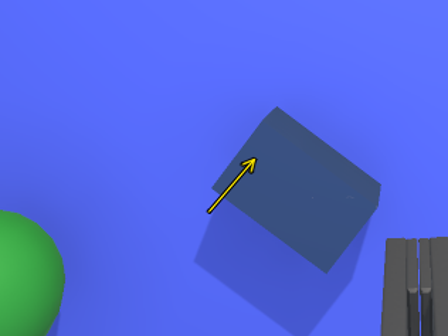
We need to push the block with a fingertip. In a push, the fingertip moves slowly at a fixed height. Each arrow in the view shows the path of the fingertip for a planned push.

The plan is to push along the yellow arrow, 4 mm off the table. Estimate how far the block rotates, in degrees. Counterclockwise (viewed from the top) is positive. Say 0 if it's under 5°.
-25
